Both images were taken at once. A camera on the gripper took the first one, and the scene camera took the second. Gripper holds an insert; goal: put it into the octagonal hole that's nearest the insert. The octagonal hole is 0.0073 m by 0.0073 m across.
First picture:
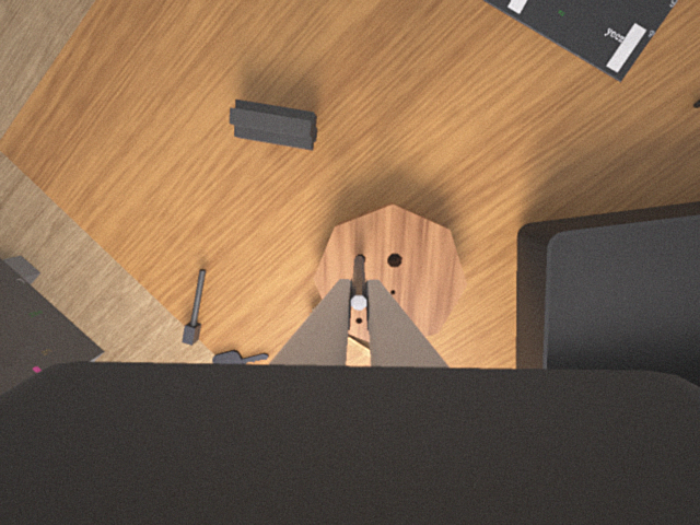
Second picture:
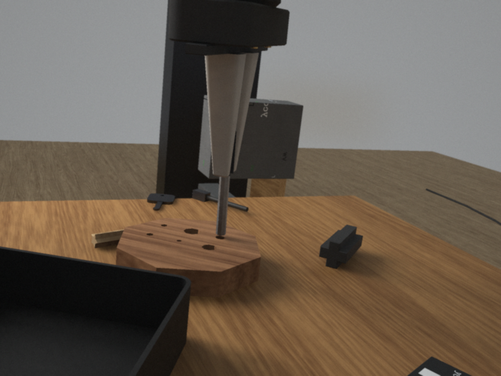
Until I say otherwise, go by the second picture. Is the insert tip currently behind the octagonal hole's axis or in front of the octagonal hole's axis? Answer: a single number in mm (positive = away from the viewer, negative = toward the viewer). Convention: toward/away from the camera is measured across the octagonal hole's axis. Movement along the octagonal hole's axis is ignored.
1

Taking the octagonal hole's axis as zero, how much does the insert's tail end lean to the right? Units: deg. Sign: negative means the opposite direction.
-1.4

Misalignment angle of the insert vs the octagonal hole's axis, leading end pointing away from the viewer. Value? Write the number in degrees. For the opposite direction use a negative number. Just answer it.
2.4

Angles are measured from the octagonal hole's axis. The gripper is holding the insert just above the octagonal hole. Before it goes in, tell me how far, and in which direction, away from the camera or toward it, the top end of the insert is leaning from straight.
2.4 degrees, toward the camera
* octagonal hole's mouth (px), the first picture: (360, 259)
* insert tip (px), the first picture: (359, 261)
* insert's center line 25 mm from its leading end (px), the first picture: (359, 273)
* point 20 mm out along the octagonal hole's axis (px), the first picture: (358, 267)
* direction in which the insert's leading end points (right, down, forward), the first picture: [0.02, -0.28, 0.96]
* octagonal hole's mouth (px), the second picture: (220, 237)
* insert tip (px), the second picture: (220, 233)
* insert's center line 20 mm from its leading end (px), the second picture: (222, 209)
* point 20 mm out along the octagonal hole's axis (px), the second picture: (223, 212)
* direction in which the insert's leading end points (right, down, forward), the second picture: [-0.08, 0.95, 0.30]
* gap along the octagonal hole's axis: 3 mm
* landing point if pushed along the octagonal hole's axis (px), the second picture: (220, 237)
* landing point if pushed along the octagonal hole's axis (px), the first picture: (359, 260)

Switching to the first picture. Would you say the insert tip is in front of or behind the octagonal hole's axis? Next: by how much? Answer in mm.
1 mm behind

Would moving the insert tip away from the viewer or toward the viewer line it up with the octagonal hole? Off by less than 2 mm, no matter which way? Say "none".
none
